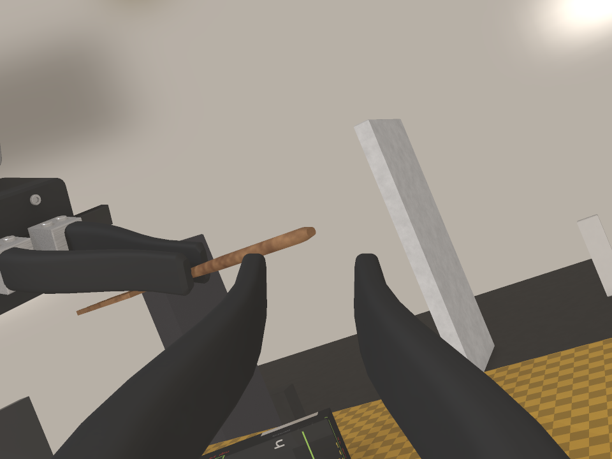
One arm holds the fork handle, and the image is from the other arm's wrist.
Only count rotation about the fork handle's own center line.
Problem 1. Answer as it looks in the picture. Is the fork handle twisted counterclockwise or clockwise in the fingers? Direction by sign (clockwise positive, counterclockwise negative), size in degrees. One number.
7

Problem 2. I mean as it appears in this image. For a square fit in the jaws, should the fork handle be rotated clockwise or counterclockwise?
Counterclockwise
